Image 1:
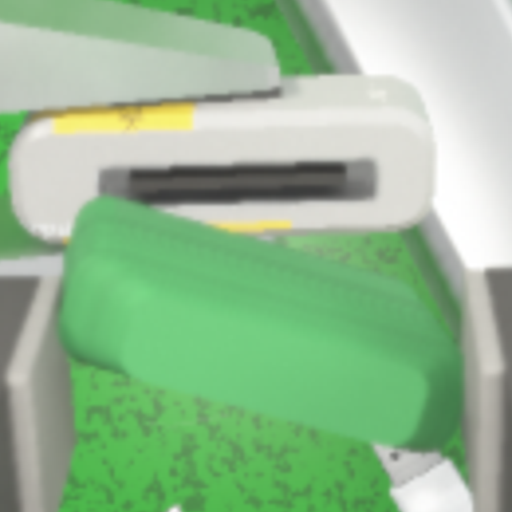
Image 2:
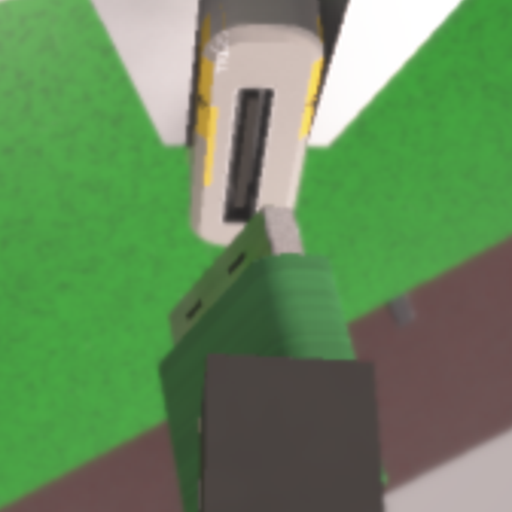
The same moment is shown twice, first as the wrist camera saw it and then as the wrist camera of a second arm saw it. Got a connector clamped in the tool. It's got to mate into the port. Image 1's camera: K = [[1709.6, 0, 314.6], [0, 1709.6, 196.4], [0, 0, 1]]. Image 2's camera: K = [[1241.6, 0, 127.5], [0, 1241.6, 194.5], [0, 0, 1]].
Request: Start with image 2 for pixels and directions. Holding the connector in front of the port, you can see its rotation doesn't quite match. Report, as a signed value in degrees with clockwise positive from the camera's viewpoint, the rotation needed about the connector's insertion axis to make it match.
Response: -20 degrees
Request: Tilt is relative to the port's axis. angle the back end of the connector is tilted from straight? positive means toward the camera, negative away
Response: -7°
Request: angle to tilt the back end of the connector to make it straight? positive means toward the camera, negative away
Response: +7°
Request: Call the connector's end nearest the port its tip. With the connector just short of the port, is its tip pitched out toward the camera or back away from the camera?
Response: Out toward the camera
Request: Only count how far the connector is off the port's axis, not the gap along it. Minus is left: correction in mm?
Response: 3.7 mm
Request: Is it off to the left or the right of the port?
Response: left
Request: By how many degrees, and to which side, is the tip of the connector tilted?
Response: 8° to the left
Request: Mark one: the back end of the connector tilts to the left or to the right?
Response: right
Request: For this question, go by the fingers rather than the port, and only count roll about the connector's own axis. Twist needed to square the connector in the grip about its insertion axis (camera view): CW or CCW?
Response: CCW
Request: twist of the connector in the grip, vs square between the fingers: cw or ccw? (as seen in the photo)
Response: cw
